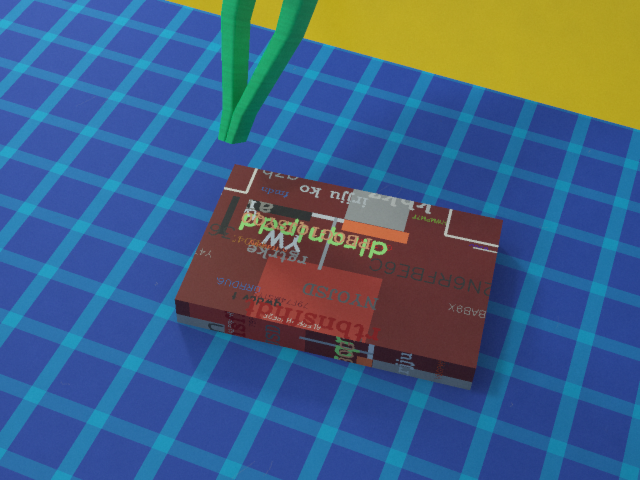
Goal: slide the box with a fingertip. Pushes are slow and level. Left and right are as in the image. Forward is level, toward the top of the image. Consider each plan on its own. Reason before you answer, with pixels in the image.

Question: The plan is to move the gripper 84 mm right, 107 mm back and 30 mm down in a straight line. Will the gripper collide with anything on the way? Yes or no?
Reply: Path of the gripper's tip: (232, 140) to (378, 322)
Height above the table: 51 mm to 22 mm
After 111 mm, a finger hits the box at (346, 276).
Answer: Yes

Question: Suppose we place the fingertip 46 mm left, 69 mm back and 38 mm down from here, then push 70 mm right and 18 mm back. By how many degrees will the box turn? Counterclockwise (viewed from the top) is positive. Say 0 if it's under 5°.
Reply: Center of mass: (344, 269)
Path: (144, 271) to (267, 299)
Looking along the push, its line passes 35 mm right of the center of mass.
Pushing on the right turns it counterclockwise.
Answer: 8

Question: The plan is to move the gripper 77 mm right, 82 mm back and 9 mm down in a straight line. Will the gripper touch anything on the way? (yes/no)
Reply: Path of the gripper's tip: (232, 140) to (368, 262)
Height above the table: 51 mm to 42 mm
Nothing is in the way.
Answer: no

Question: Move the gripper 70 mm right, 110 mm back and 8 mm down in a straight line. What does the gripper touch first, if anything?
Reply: Path of the gripper's tip: (232, 140) to (355, 301)
Height above the table: 51 mm to 44 mm
Nothing is in the way.
Answer: Nothing
